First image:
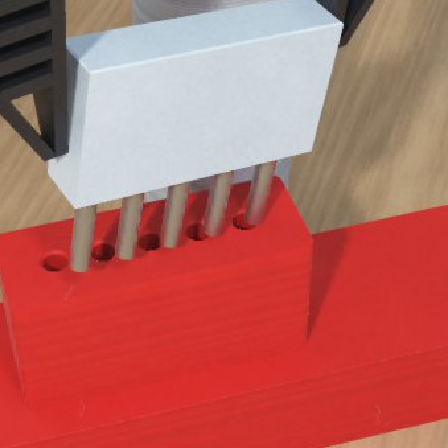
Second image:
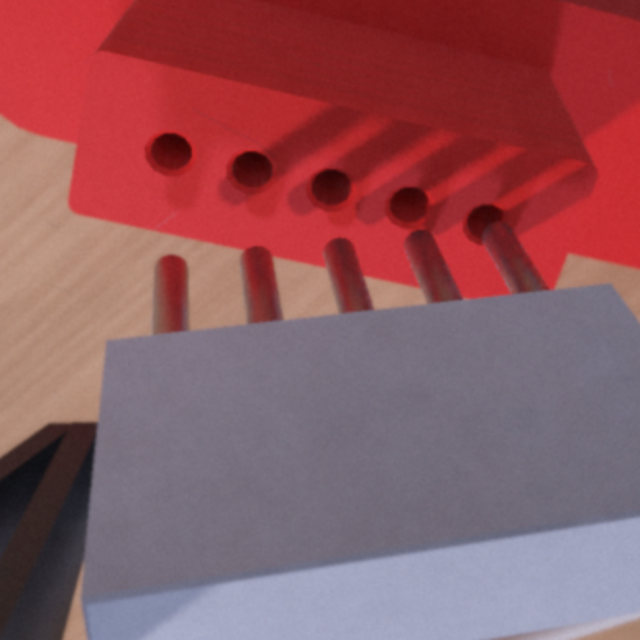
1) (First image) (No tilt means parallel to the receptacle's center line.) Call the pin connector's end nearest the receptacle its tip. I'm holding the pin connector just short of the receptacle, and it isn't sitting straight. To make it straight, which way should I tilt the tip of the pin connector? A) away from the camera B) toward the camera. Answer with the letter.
A
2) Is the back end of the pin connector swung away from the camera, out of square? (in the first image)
Yes
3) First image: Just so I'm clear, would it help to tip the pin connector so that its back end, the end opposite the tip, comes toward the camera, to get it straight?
Yes
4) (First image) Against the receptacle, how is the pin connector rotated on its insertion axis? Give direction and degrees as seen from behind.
Anticlockwise 14°
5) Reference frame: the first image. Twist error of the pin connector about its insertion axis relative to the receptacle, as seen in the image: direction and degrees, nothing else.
counterclockwise 14°
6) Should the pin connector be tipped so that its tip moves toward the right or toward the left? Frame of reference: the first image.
Its tip should move toward the right.
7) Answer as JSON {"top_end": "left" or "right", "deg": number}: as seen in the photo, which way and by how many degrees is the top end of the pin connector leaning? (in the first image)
{"top_end": "right", "deg": 10}
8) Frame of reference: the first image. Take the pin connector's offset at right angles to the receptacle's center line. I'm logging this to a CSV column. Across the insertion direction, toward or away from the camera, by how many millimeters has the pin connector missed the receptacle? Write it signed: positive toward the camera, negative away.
4.0
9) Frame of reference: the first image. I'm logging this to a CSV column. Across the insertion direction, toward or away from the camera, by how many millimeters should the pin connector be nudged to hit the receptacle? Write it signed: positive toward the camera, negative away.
-4.0
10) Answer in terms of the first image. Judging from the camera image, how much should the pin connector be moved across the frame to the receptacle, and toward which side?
3.0 mm toward the left
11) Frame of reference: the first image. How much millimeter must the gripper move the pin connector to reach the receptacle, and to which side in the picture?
3.0 mm to the left
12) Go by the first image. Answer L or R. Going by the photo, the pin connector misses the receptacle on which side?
R
